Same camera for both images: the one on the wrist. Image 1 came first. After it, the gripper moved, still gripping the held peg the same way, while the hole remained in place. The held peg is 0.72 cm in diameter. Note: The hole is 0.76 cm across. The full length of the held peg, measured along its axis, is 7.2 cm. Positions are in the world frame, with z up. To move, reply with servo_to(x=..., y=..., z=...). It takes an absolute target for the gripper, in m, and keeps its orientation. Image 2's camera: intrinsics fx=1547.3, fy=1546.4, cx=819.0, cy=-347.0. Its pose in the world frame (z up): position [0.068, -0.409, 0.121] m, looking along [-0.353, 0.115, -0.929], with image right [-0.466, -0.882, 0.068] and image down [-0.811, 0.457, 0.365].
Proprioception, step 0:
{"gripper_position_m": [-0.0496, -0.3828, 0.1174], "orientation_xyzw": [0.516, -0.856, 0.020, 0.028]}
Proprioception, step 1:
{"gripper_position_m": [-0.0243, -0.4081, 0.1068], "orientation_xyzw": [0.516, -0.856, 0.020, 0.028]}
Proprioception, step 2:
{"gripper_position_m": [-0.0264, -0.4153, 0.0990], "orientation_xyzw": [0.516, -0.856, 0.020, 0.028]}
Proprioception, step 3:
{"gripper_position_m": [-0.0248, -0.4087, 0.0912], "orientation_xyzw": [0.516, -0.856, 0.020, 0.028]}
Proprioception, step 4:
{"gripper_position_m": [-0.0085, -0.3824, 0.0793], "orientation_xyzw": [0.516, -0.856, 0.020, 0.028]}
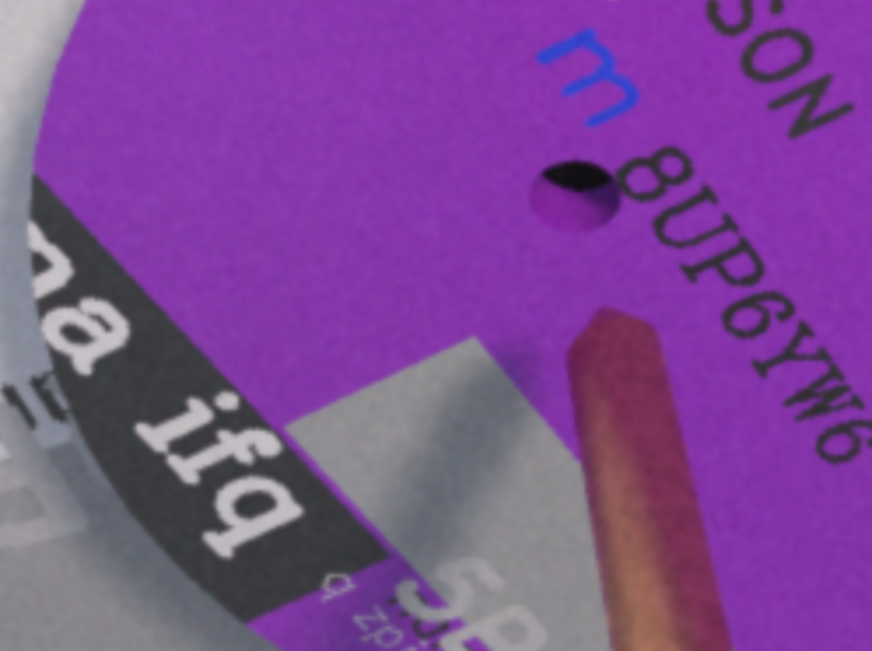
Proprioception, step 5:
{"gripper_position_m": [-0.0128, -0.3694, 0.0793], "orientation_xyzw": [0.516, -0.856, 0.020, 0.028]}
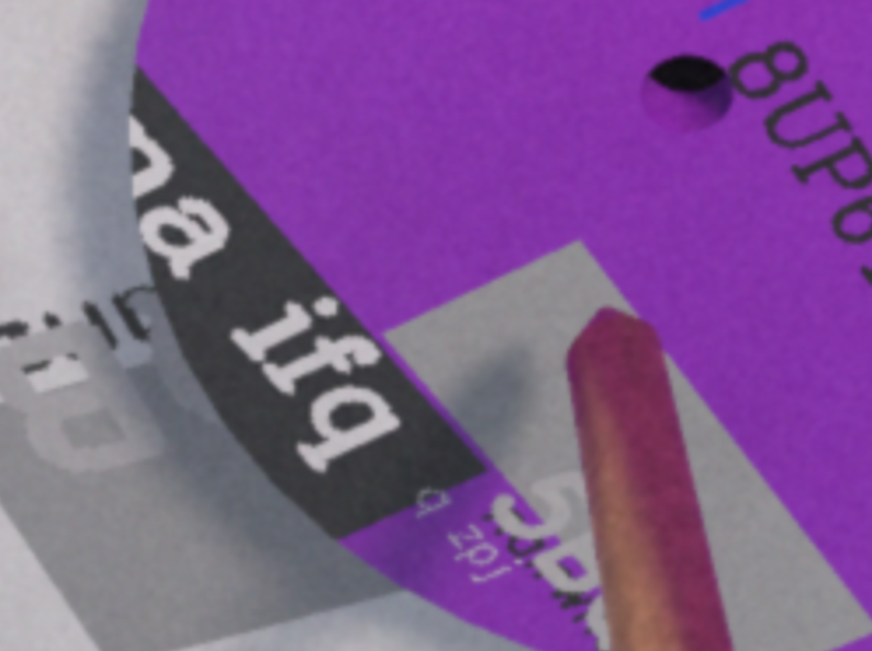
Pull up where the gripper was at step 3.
[-0.0248, -0.4087, 0.0912]
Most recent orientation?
[0.516, -0.856, 0.020, 0.028]
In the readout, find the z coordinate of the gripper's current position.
0.0793
